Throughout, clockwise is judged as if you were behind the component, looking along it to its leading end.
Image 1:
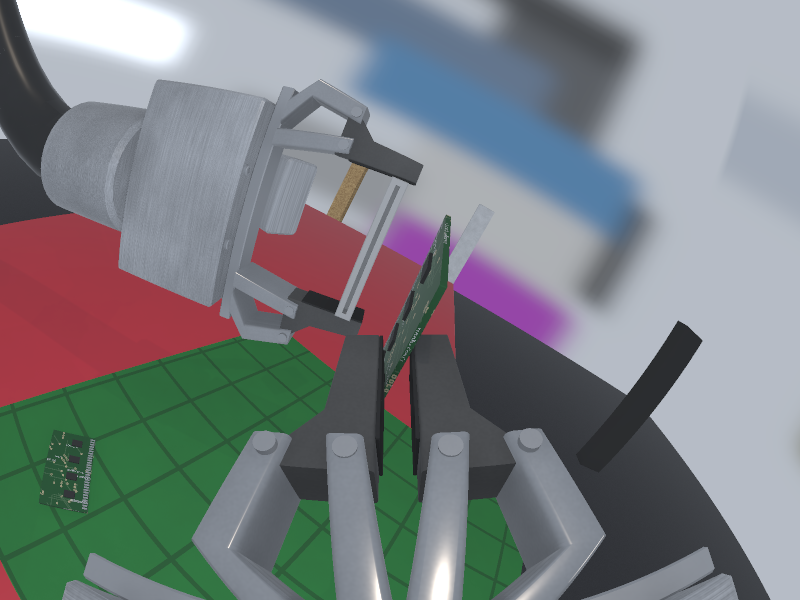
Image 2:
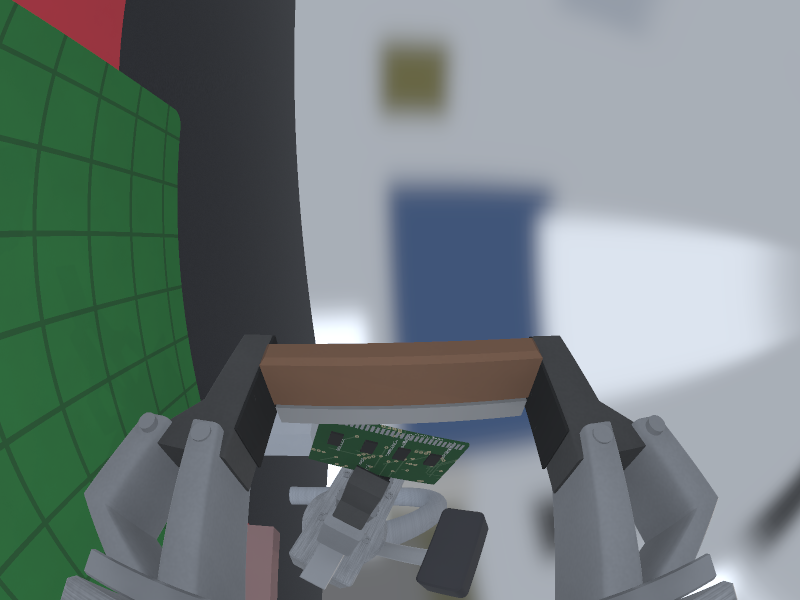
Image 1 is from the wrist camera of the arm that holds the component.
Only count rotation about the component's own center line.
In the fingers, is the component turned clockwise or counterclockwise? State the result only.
clockwise
